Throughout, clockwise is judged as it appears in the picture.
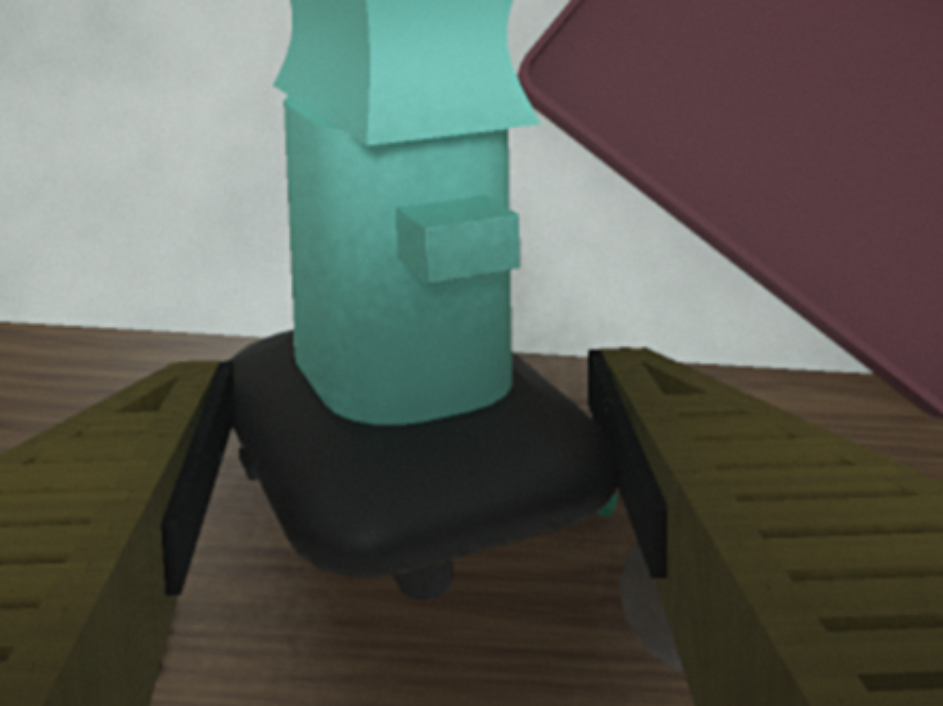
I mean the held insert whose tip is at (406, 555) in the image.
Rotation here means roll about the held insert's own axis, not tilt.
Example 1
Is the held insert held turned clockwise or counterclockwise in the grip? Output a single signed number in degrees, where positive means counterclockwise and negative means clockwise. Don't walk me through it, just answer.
21
